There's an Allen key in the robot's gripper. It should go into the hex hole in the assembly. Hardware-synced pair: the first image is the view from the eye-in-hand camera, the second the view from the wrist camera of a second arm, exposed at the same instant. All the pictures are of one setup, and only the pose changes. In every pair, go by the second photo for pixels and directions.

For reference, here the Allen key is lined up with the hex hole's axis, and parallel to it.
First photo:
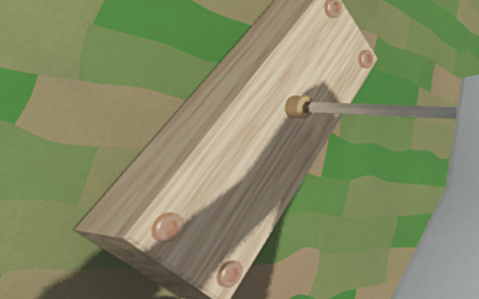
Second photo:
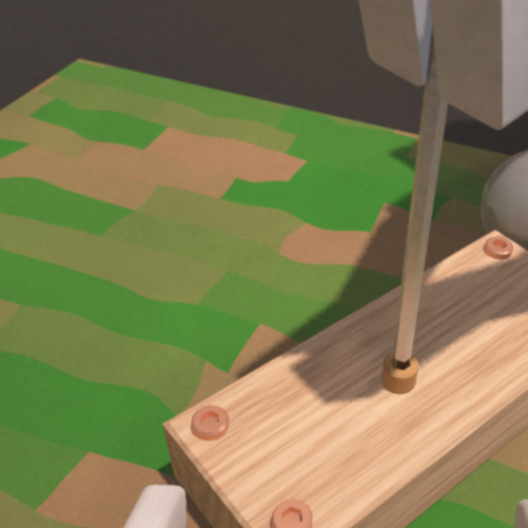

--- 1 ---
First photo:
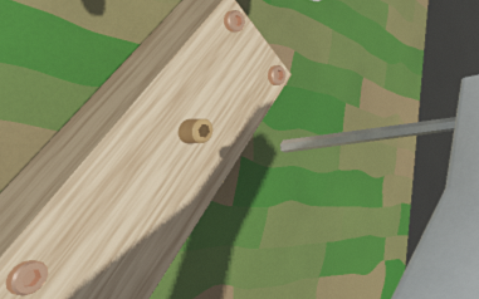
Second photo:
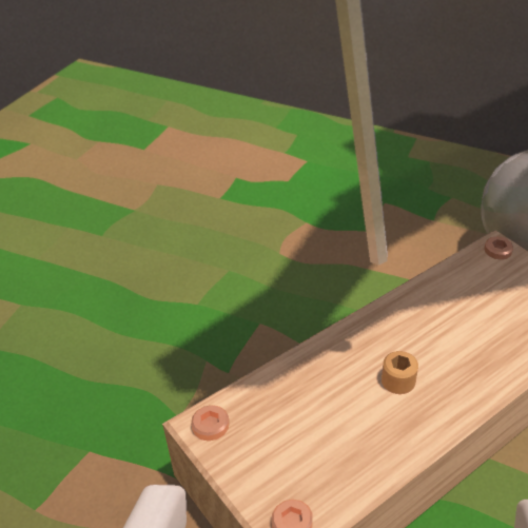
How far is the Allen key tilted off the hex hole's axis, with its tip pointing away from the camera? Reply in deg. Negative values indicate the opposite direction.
+5

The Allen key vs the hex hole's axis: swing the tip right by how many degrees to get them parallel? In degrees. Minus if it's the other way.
-8

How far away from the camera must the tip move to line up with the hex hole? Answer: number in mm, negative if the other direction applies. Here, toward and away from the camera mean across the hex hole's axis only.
-4.5

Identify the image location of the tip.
(378, 258)
